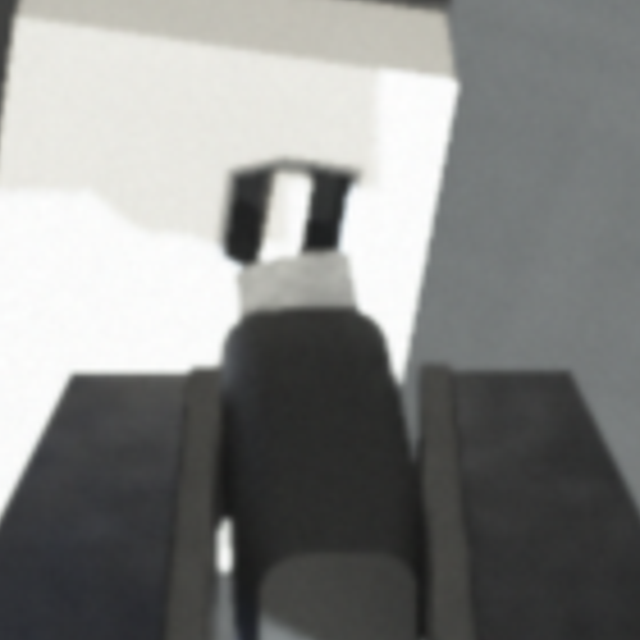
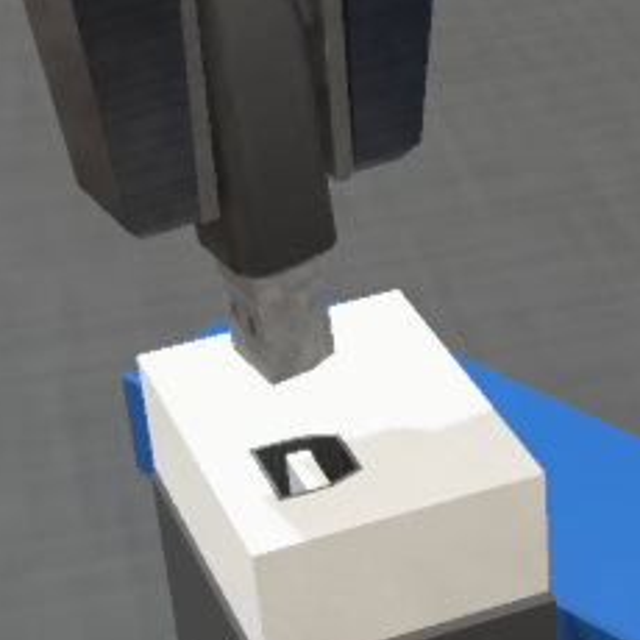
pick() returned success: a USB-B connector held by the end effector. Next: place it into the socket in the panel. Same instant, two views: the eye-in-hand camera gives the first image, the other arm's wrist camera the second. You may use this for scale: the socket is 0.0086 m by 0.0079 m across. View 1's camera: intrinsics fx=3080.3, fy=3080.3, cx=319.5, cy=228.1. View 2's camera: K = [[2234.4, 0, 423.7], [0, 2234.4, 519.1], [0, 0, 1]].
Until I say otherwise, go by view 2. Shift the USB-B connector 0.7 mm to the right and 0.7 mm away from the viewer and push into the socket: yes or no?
No. That move goes the wrong way. Tilt the USB-B connector's rear end 3 deg to the right, pivoting on its tip. Twist it 9 deg clockwise, as seen from its rear end. Shift the USB-B connector 0.7 mm to the right and 0.7 mm toward the viewer. Then guide it straight in.
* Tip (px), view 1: [292, 309]
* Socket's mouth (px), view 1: [286, 224]
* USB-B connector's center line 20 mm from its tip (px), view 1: [312, 455]
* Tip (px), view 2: [287, 355]
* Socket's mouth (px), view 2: [307, 463]
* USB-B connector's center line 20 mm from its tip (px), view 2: [253, 163]
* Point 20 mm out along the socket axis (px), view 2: [286, 280]
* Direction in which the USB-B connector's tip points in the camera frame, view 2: [0.11, 0.79, 0.60]
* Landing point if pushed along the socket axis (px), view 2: [299, 459]
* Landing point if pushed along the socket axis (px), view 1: [291, 237]
